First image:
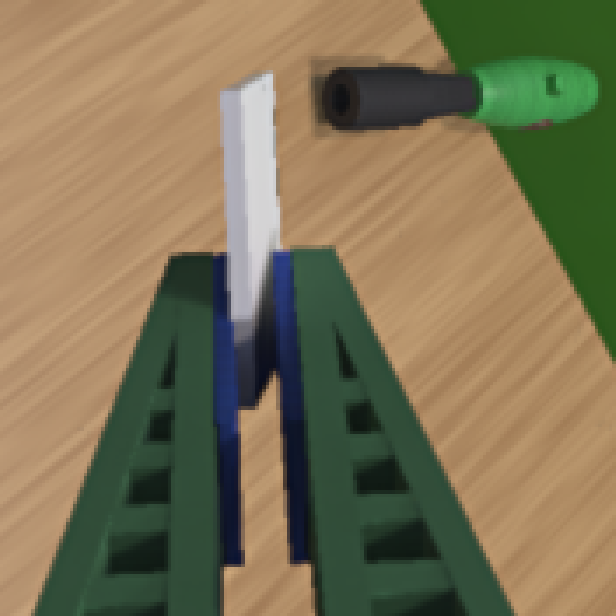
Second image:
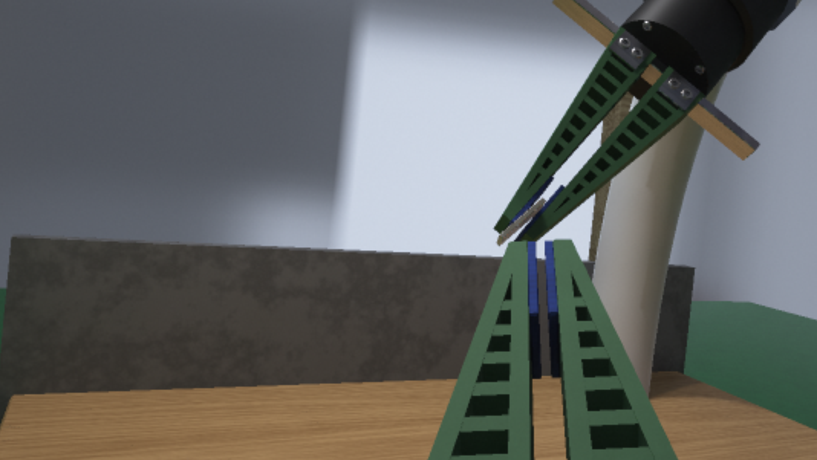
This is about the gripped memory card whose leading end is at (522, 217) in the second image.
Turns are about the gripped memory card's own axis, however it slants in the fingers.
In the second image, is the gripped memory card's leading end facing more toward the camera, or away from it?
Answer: toward
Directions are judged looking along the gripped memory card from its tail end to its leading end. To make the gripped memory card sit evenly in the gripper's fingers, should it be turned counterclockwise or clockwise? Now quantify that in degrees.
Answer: clockwise, 8.4°
